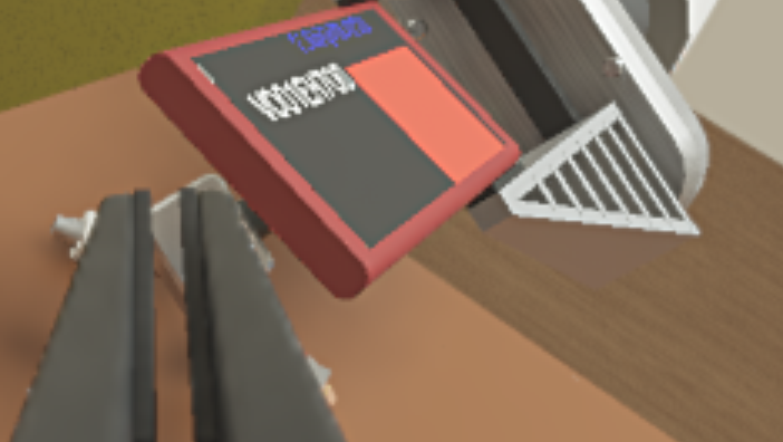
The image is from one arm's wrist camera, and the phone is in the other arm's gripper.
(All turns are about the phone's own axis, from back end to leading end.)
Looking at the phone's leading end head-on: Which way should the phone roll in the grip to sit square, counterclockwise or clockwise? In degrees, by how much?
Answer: 12.0 degrees clockwise
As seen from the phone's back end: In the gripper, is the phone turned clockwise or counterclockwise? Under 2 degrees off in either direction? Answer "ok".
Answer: Clockwise
